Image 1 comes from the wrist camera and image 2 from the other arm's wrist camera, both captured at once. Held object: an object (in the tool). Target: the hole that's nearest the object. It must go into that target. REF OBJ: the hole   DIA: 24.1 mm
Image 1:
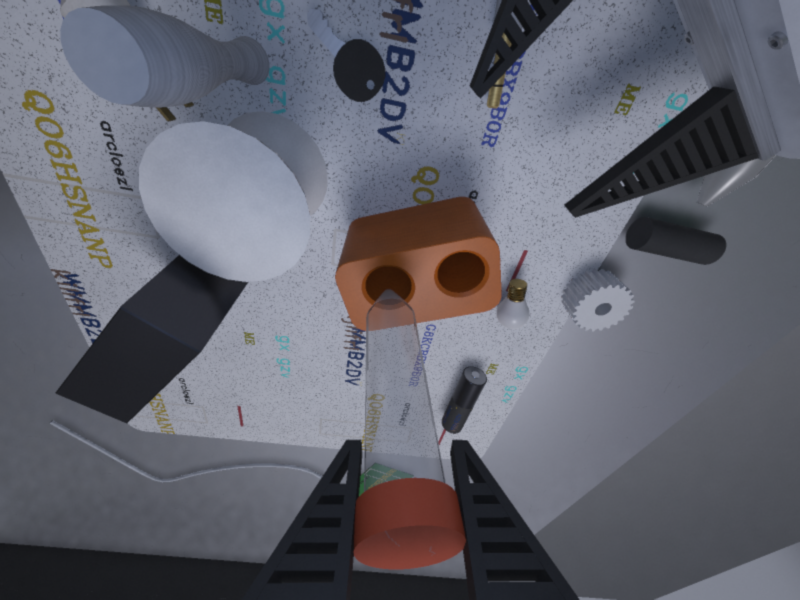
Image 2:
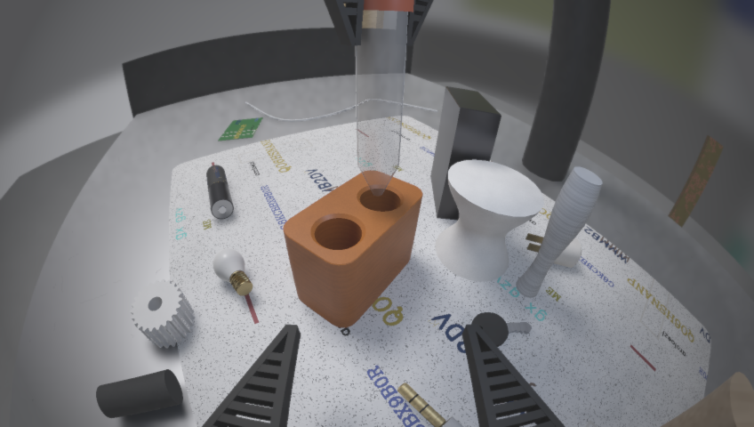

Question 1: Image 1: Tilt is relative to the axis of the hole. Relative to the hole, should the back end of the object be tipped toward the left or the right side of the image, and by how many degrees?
Toward the left side, 4 degrees

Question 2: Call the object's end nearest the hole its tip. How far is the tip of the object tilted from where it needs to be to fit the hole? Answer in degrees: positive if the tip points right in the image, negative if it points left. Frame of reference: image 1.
-4°

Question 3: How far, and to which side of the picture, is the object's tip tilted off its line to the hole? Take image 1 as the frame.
4° to the left

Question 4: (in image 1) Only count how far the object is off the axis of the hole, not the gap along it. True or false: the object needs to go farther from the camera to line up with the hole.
False

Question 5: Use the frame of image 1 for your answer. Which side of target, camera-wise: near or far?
Far.

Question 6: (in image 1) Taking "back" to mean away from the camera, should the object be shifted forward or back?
forward
